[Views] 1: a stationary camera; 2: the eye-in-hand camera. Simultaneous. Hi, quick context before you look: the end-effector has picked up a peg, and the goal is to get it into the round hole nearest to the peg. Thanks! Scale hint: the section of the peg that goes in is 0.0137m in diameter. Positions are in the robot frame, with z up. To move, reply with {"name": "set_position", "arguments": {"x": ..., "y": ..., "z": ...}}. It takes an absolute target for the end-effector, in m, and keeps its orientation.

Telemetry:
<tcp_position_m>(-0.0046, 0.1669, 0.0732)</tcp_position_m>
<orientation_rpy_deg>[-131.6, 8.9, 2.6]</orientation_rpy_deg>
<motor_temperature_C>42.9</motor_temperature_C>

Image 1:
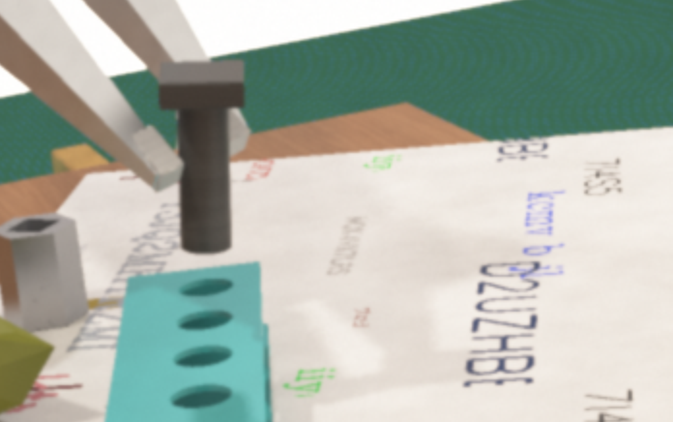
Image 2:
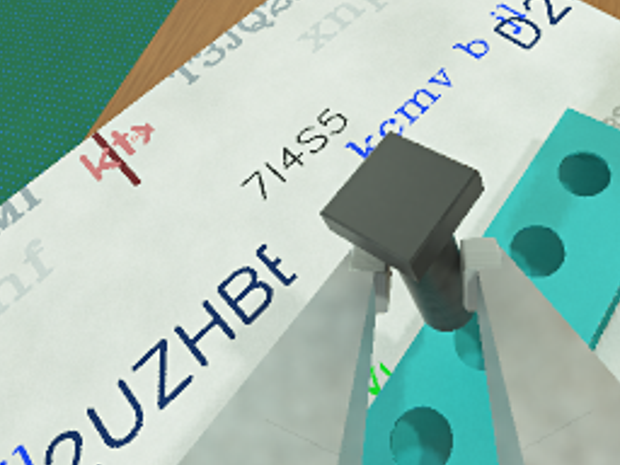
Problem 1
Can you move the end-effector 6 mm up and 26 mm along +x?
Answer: {"name": "set_position", "arguments": {"x": 0.0214, "y": 0.1669, "z": 0.0792}}
